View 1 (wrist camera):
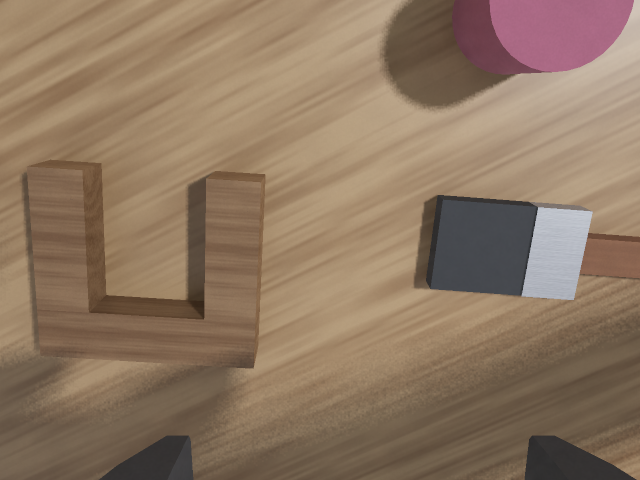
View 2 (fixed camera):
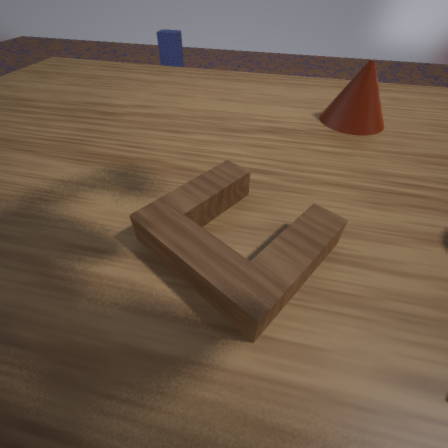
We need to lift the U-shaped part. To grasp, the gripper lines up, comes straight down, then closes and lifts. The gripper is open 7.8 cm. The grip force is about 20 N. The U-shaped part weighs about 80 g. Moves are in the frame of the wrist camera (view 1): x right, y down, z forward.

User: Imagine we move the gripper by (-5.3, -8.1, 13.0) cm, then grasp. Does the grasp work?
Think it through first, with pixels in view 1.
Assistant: Open fingertips: (143, 177) and (310, 178)
Their height above the table: 1.1 cm
Way in: clear.
The fingers overlap it by 1.2 cm from their tips.
Width at the pads: 2.4 cm
Once gripped, the pads press on it head-on.
Weight: about 80 g
Center of mass: (153, 280), 6.5 cm horizontally from the middle of where it's gripped
The pads can hold that.
Answer: Yes.

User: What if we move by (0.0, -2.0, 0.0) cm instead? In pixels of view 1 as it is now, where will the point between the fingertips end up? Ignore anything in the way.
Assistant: (359, 375)

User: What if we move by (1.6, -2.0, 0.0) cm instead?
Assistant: (426, 376)

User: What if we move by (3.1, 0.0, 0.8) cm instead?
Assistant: (480, 449)

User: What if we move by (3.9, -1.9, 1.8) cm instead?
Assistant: (501, 364)
